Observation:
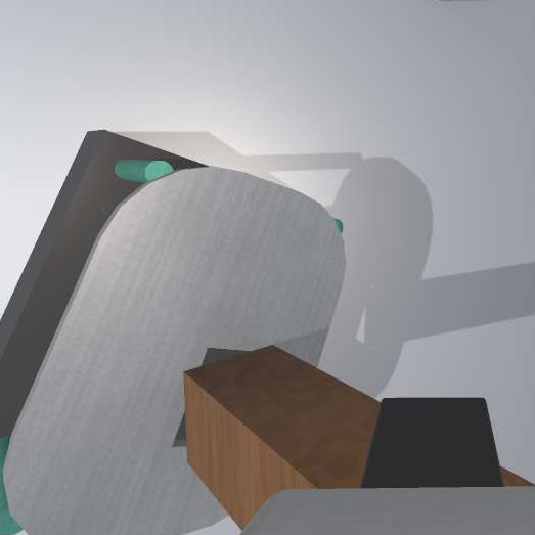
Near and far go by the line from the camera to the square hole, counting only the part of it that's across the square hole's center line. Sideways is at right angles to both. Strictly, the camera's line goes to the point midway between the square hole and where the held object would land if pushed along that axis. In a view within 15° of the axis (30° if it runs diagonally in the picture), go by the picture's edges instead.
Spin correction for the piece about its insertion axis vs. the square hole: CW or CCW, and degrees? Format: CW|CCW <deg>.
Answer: CW 22

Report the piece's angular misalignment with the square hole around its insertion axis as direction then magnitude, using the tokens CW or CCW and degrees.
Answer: CCW 22

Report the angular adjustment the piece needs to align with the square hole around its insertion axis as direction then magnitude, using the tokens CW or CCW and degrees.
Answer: CW 22

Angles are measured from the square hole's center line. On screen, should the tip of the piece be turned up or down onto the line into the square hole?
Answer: up

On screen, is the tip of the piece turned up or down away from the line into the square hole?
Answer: down

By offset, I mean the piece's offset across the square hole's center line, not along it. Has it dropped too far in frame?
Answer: Yes
